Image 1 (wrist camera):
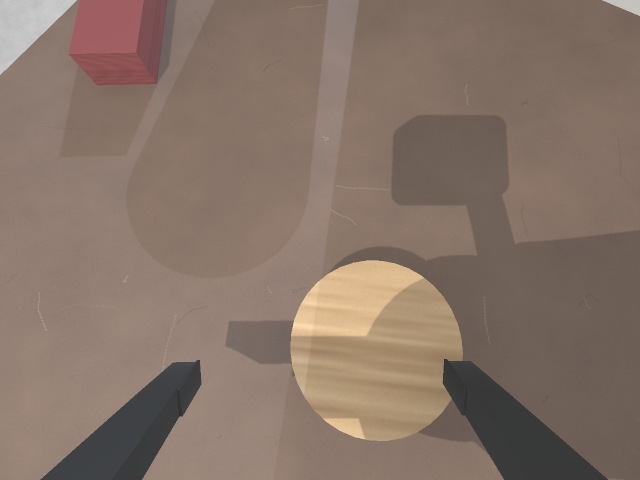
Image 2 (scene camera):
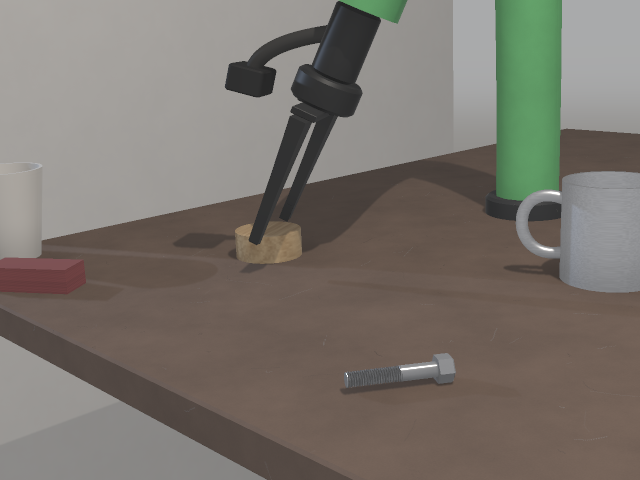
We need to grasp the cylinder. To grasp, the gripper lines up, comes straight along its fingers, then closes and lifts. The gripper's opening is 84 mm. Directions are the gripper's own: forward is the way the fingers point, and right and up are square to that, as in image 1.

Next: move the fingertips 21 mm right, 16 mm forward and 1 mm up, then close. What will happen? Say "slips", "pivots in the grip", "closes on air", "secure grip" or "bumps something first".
secure grip

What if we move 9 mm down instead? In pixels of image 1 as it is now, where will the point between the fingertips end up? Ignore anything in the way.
(322, 394)

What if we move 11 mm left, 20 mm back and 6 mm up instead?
(282, 392)

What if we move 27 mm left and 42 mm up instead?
(237, 251)

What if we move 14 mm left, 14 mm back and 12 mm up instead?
(273, 360)
